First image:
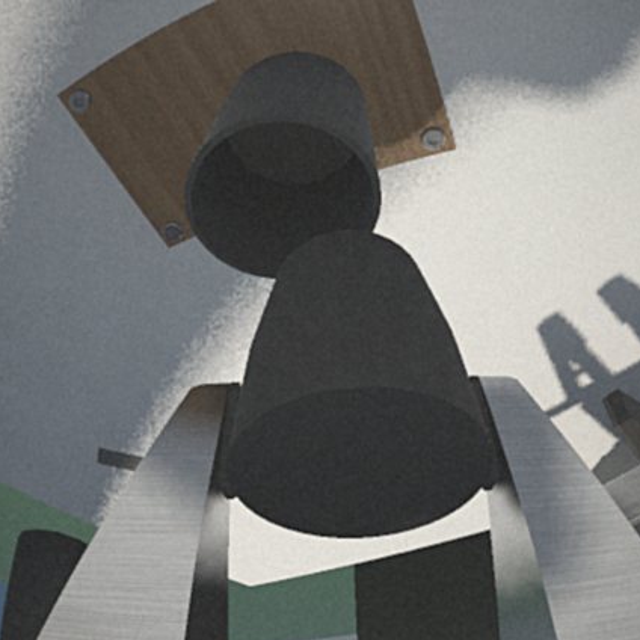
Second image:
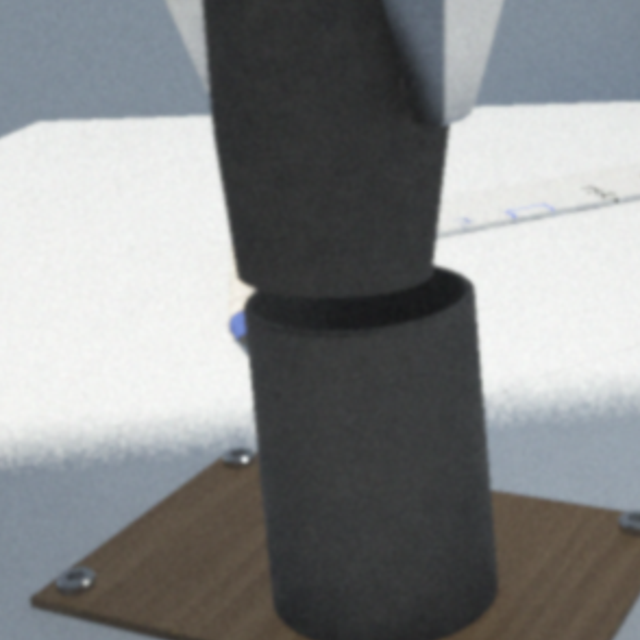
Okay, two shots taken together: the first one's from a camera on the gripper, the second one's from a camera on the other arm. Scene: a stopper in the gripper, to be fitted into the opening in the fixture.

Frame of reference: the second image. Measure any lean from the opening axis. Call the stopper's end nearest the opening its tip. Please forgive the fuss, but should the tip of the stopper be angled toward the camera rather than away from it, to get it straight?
No
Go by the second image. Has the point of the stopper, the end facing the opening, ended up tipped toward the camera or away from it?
Toward the camera
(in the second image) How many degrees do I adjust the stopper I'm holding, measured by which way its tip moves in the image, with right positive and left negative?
4°
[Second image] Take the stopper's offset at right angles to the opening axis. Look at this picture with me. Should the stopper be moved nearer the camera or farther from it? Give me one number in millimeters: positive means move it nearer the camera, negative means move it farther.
-18 mm
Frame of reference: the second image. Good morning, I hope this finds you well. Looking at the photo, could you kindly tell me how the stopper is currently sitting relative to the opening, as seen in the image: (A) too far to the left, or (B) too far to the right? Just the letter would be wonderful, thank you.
A
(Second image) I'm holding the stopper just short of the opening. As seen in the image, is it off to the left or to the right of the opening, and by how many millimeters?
To the left, 3 mm
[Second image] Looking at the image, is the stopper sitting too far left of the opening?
Yes
